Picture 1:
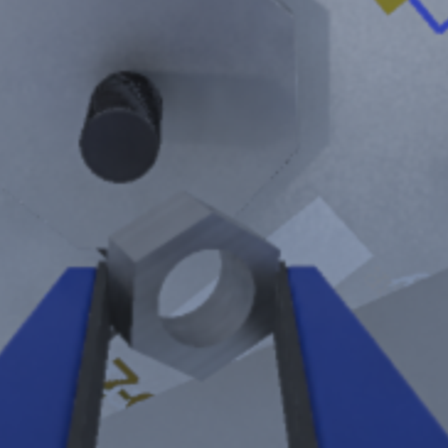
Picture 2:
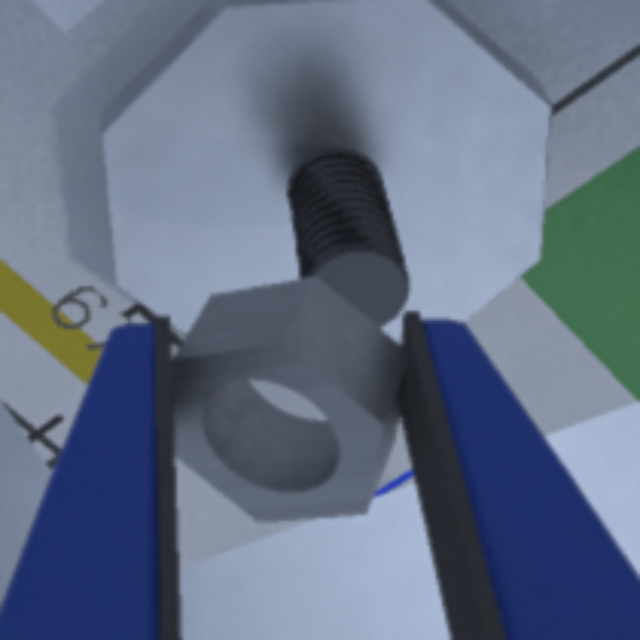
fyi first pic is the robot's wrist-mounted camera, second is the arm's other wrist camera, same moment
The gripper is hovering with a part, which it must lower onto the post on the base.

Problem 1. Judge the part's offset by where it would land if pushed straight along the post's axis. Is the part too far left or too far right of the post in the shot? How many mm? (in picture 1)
Right, 7.7 mm

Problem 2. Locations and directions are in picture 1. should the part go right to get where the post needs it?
no

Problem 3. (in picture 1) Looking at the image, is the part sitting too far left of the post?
No

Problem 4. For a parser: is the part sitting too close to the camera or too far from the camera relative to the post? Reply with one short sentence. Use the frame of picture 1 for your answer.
It is too far from the camera.

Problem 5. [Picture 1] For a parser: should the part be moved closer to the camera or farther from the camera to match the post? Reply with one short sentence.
It should be moved closer to the camera.

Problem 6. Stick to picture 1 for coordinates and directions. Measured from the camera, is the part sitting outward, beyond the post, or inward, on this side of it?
Outward

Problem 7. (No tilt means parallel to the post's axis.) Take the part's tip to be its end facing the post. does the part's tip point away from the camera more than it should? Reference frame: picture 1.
yes

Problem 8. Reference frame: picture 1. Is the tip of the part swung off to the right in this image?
No.

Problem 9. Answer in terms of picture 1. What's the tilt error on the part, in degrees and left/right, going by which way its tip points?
22° left
